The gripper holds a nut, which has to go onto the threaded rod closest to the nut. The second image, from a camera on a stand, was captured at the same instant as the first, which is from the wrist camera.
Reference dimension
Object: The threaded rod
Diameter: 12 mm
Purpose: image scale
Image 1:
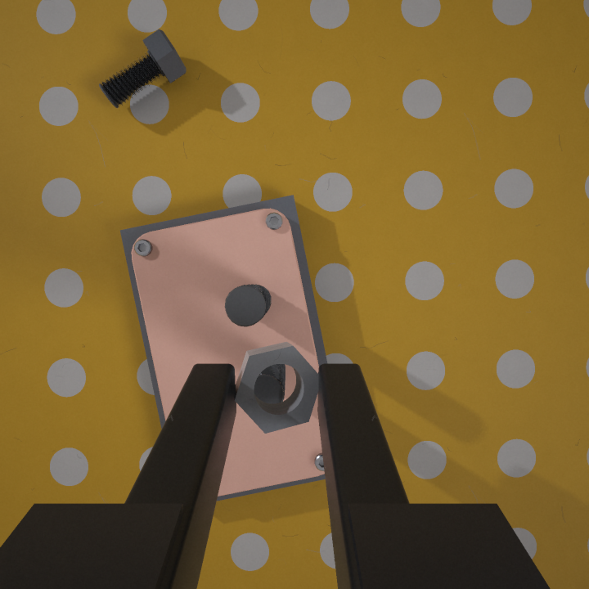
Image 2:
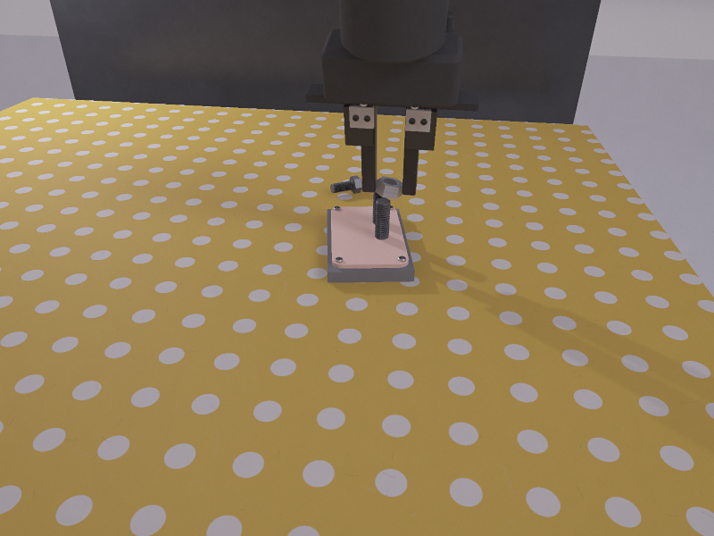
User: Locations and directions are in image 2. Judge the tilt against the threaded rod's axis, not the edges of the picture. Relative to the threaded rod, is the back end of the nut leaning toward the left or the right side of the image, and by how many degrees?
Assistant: Toward the right side, 10 degrees
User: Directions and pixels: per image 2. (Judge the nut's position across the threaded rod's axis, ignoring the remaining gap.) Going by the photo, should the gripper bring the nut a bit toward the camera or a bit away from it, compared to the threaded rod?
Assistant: A bit toward the camera, 4.9 mm.
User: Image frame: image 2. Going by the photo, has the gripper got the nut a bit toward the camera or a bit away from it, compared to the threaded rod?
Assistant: A bit away from the camera, 4.9 mm.
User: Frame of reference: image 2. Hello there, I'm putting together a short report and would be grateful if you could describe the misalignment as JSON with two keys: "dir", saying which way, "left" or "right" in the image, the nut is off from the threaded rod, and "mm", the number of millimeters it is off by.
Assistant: {"dir": "right", "mm": 3.5}
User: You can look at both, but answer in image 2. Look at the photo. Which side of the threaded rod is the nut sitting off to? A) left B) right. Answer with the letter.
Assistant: B
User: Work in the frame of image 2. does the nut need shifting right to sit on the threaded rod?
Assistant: no
